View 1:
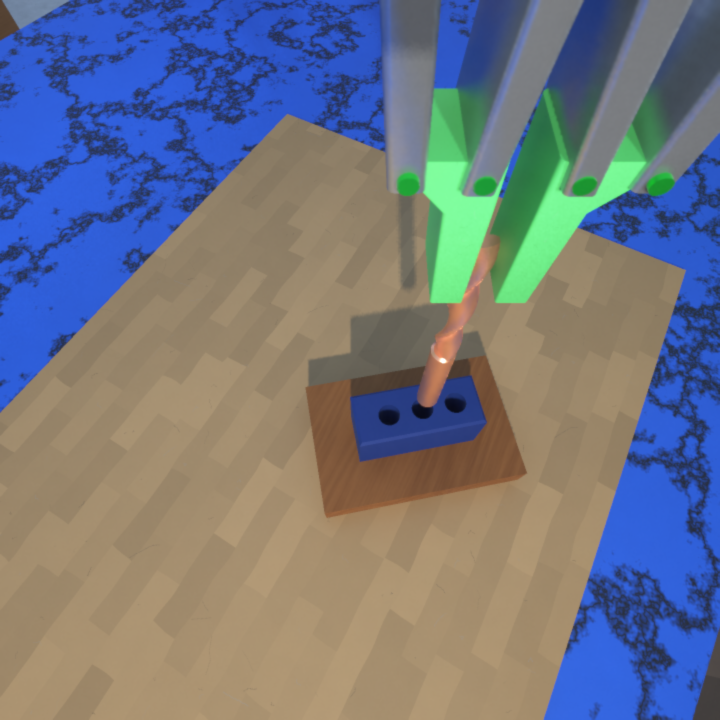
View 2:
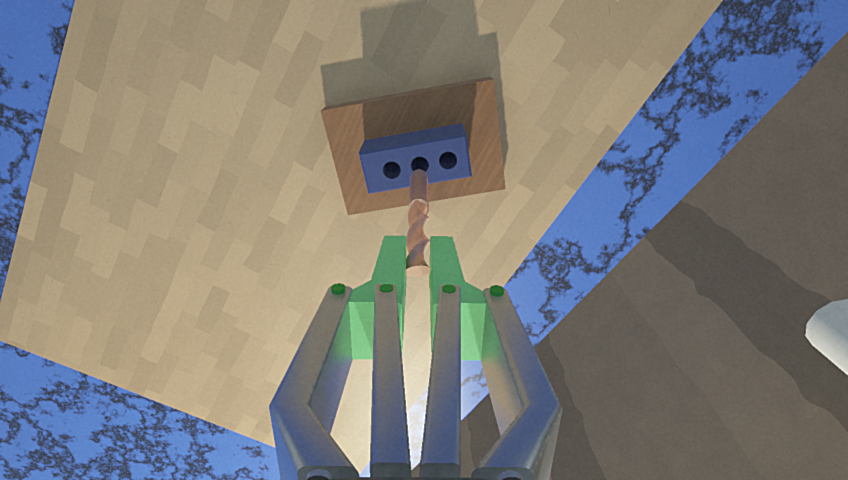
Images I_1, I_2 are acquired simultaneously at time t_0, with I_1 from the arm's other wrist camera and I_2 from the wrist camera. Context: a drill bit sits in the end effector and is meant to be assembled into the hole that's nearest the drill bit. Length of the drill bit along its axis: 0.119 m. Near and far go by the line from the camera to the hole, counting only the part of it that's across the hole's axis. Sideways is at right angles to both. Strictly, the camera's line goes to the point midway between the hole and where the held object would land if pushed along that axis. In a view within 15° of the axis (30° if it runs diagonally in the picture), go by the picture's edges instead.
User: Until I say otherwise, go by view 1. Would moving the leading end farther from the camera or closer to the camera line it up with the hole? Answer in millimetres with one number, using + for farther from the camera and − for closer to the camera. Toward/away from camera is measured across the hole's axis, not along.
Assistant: +1.6

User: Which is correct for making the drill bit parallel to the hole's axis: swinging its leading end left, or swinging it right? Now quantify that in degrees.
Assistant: 0°
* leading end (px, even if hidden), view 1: (426, 398)
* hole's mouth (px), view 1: (422, 408)
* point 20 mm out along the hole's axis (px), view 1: (427, 395)
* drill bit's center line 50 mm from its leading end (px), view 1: (442, 353)
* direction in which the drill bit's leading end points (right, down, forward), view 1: [0.00, 0.44, 0.90]
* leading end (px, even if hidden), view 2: (419, 177)
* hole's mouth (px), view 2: (419, 165)
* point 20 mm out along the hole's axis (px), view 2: (419, 174)
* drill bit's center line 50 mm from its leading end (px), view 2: (418, 206)
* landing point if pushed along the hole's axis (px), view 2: (419, 167)
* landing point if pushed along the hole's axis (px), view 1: (422, 411)
